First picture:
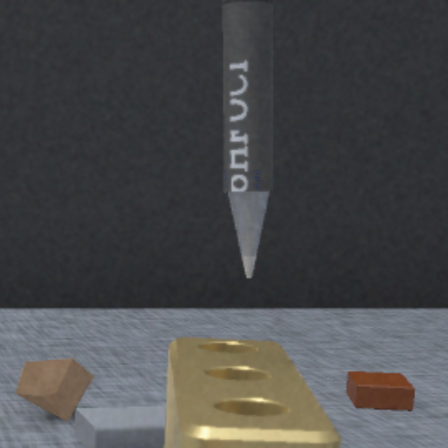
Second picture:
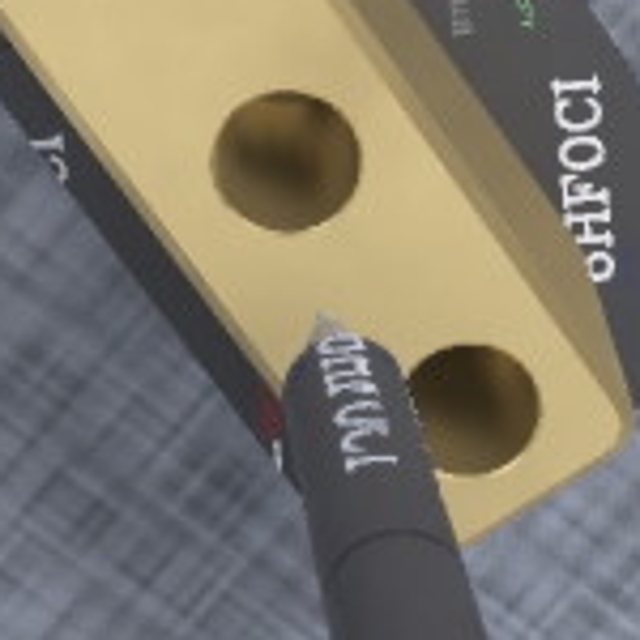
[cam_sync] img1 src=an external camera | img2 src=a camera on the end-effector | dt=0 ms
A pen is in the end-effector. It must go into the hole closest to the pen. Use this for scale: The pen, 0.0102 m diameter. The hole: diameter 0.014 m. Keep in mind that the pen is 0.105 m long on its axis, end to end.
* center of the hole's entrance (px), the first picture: (237, 373)
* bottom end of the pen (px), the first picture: (249, 277)
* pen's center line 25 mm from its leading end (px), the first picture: (248, 155)
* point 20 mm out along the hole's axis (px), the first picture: (243, 277)
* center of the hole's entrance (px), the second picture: (287, 163)
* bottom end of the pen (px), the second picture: (324, 315)
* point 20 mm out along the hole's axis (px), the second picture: (286, 231)
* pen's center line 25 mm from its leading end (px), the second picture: (353, 428)
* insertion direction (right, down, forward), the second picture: [-0.03, -0.28, 0.96]
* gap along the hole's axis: 19.1 mm
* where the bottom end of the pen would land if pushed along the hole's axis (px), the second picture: (322, 245)
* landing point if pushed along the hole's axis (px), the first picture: (243, 365)
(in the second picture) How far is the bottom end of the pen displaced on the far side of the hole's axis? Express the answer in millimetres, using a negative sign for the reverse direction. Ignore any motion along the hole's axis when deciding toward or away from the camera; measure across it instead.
8.2
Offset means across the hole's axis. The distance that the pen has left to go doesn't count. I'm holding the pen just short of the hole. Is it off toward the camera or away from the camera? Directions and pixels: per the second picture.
It's off away from the camera.
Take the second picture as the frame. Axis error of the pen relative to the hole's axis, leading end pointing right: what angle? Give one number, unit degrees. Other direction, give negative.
-4.8
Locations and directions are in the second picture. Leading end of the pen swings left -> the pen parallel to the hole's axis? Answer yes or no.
no
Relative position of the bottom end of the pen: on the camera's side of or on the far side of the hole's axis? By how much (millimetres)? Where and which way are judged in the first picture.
8.8 mm to the far side
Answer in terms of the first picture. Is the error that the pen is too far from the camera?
Yes
